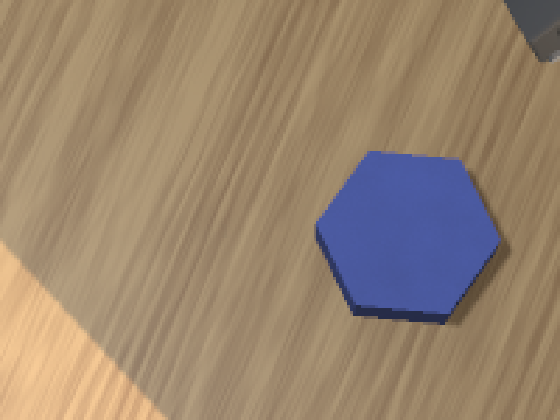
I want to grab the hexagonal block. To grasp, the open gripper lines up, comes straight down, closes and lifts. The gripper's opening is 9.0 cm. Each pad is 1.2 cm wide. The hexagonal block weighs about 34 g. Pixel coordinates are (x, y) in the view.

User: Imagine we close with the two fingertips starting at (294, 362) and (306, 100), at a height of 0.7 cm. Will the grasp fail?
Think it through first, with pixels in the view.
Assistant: Way in: clear.
The fingers overlap it by 0.9 cm from their tips.
They only catch its edge, so the first finger pushes it aside.
Answer: Yes.
